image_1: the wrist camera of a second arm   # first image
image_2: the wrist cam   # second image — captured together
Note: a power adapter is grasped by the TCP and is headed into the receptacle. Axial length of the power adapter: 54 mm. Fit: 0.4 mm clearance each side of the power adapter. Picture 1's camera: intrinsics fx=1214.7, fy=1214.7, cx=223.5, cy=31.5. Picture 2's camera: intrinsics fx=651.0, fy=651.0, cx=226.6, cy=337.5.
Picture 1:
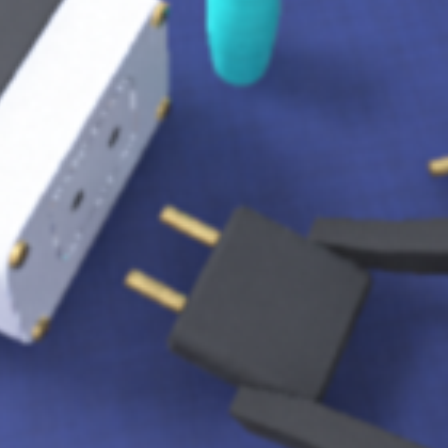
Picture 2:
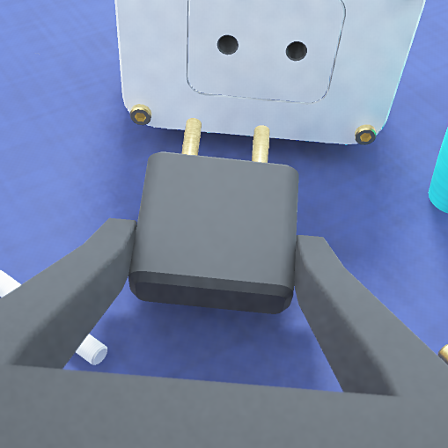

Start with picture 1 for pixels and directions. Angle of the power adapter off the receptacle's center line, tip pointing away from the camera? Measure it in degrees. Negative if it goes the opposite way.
-8.3
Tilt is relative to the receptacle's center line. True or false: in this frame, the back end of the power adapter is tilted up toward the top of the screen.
False
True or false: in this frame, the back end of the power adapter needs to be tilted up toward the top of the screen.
True
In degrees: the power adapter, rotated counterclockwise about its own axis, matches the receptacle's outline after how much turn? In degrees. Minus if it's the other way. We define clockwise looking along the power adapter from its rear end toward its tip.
0.3
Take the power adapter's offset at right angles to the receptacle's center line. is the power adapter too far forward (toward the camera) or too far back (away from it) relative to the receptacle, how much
too far back, 9.8 mm
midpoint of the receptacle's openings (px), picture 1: [96, 168]
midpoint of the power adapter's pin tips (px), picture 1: [146, 244]
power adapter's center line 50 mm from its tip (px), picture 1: [326, 339]
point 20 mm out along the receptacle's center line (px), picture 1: [169, 200]
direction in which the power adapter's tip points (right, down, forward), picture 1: [-0.89, -0.45, 0.08]
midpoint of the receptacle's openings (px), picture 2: [262, 48]
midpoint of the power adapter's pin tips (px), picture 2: [228, 125]
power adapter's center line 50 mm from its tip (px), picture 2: [211, 282]
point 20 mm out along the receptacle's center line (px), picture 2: [260, 93]
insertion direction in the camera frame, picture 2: [0.05, -0.83, 0.56]
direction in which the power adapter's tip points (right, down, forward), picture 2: [0.08, -0.91, 0.41]
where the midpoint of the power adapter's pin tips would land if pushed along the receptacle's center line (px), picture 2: [231, 88]
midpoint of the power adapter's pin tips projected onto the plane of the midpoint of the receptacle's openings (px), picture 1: [85, 217]
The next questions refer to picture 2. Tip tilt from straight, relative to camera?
9.3° toward the camera.
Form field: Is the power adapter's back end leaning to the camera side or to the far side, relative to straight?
The back end leans 9.3° to the far side.
